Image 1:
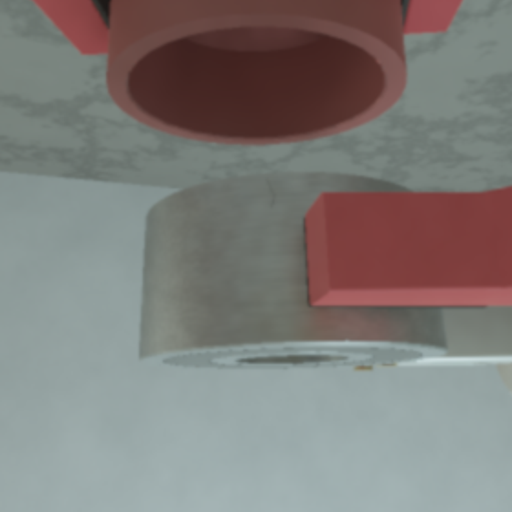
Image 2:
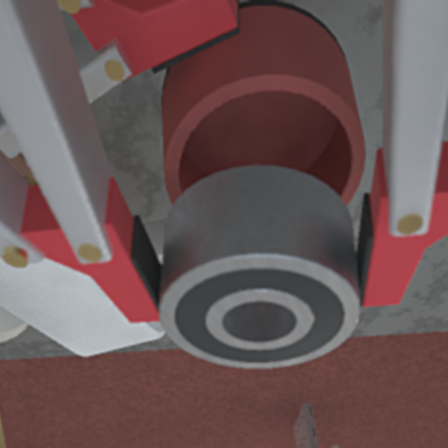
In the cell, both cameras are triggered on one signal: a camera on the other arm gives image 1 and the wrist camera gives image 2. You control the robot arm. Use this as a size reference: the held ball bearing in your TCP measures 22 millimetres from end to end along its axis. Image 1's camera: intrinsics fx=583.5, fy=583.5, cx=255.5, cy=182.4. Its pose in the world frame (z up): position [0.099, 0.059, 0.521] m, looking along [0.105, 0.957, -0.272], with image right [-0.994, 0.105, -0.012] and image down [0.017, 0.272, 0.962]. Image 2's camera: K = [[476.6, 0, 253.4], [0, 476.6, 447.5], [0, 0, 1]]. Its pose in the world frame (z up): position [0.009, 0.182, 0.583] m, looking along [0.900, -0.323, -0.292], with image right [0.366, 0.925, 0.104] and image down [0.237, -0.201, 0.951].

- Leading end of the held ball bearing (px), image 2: [258, 246]
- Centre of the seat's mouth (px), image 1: [256, 95]
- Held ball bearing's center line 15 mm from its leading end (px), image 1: [289, 314]
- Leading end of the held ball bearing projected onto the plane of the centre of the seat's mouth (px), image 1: [282, 87]

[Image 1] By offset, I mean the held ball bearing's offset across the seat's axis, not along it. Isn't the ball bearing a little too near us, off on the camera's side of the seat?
Yes

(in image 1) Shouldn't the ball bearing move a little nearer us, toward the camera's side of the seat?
No
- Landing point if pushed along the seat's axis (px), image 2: [249, 169]

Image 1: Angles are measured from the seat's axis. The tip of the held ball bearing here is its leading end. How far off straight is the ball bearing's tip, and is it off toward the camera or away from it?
5°, away from the camera

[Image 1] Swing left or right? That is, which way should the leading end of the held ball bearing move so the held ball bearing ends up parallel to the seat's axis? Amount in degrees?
1° right
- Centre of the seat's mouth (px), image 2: [265, 179]
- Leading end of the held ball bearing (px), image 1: [285, 223]
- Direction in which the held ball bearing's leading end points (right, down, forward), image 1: [-0.02, -0.93, 0.36]

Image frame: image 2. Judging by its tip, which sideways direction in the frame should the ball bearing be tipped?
Left

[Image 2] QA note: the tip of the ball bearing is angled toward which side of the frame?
Right

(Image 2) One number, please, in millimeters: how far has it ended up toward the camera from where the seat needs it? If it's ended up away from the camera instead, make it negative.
+4.0 mm

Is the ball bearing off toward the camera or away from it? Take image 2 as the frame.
toward
